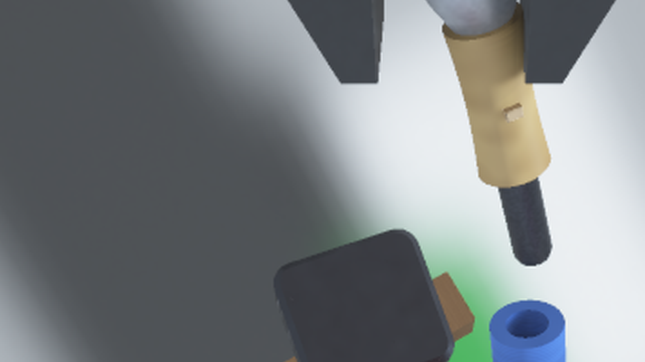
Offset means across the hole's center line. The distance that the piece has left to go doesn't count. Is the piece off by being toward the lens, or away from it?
Away from the lens, 2 mm.

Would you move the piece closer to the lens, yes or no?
Yes

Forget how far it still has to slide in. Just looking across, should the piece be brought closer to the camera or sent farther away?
closer

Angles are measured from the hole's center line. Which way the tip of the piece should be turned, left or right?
It should be turned to the left.

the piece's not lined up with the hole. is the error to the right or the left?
to the right

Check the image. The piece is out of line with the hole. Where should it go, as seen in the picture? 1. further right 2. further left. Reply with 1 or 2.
2
